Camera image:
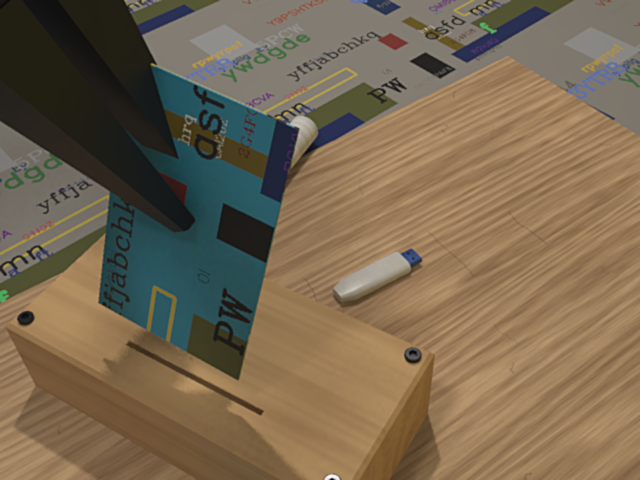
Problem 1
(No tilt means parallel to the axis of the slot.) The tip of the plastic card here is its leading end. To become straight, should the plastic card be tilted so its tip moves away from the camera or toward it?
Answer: It should be tilted so its tip moves away from the camera.
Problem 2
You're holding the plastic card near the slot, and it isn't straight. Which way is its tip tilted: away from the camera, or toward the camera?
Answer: toward
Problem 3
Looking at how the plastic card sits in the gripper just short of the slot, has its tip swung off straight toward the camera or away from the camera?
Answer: Its tip has swung 8° toward the camera.
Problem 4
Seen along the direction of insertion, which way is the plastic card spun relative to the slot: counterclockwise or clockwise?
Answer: It's spun counterclockwise.
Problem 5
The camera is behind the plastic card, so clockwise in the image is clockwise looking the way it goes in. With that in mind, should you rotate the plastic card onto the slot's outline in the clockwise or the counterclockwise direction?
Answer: Rotate it in the clockwise direction.
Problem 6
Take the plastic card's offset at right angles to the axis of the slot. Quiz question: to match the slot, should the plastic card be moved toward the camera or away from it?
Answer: Toward it
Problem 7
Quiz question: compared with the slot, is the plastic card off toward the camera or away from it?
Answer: Away from it
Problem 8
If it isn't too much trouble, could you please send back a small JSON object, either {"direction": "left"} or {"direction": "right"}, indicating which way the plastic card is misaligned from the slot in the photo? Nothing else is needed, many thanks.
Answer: {"direction": "left"}
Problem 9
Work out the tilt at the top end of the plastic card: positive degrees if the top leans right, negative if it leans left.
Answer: +19°
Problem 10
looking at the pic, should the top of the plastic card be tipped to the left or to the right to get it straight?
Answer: left
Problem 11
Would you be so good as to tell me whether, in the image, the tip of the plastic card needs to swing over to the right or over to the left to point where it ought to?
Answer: It needs to swing 19° over to the right.
